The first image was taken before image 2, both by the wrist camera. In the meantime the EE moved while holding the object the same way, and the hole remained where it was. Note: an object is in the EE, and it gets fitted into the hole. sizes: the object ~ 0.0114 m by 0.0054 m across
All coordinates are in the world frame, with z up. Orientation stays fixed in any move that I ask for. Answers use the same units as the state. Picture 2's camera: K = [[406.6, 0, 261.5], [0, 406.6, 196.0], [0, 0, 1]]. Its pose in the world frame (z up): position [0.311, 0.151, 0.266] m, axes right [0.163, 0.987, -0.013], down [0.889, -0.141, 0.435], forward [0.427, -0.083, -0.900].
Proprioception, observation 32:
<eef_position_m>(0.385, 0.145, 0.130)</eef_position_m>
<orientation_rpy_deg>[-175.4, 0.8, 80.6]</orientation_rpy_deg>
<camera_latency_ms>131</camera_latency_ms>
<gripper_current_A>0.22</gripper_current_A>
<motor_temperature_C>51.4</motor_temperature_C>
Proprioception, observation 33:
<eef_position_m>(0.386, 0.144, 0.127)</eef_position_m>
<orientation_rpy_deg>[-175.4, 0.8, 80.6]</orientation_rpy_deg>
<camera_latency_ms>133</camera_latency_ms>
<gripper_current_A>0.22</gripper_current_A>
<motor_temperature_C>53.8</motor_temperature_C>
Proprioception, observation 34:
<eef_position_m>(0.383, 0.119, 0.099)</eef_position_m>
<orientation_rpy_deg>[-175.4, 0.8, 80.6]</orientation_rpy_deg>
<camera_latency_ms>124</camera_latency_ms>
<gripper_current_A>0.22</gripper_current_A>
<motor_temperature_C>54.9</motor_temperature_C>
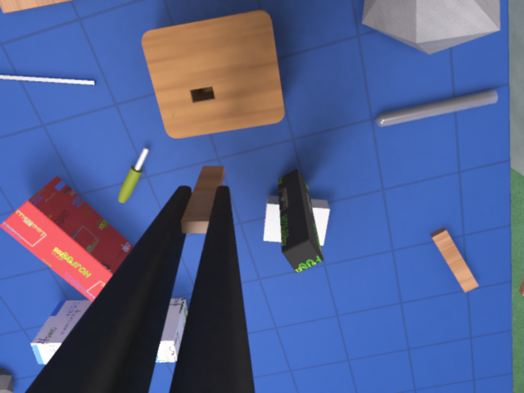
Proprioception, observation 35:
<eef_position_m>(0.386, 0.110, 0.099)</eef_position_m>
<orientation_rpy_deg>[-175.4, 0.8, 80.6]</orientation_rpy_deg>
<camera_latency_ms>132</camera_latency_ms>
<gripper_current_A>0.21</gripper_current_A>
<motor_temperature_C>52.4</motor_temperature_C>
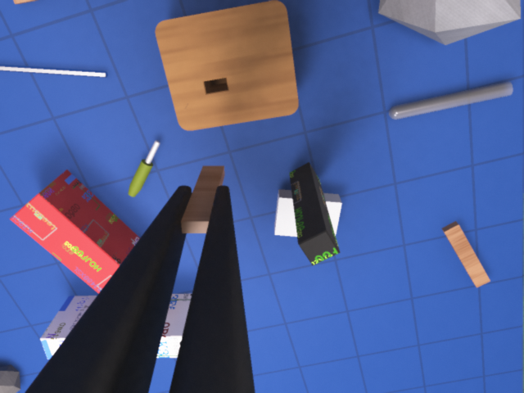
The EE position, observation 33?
(0.386, 0.144, 0.127)
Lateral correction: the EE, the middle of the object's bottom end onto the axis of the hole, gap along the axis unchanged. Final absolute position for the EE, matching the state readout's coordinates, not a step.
(0.348, 0.115, 0.099)
